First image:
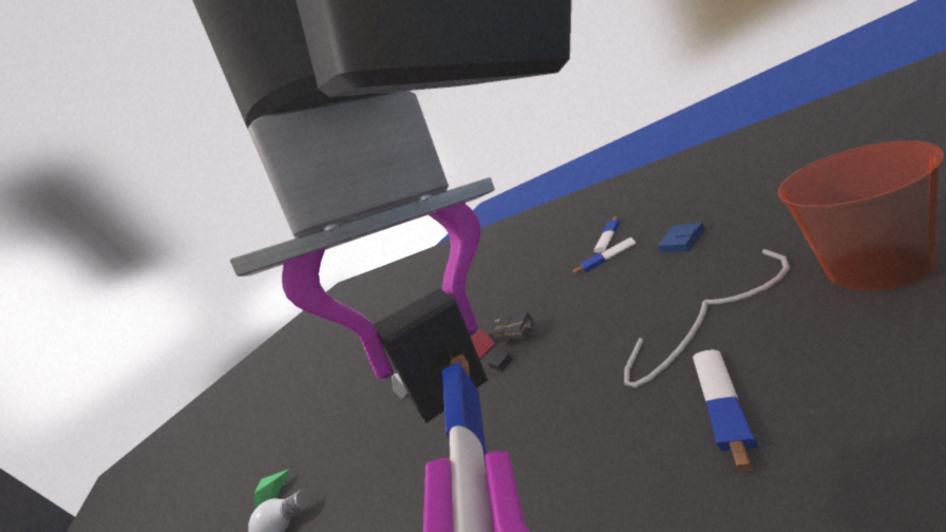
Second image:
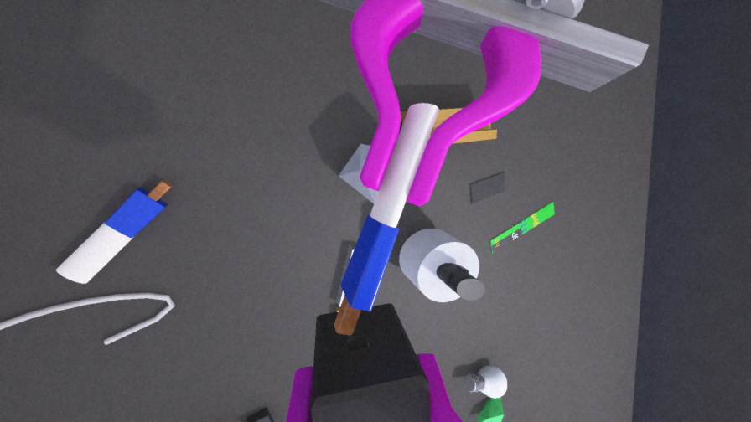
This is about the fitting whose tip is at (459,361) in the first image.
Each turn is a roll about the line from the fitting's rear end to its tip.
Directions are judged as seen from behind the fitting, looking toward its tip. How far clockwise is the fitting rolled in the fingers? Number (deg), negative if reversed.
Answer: -23

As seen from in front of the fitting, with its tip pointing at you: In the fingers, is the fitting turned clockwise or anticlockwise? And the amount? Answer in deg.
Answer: clockwise, 23°

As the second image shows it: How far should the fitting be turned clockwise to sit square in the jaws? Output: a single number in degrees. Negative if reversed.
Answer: 23

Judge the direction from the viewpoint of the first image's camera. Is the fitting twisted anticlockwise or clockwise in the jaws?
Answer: anticlockwise

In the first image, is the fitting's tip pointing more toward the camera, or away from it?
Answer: away
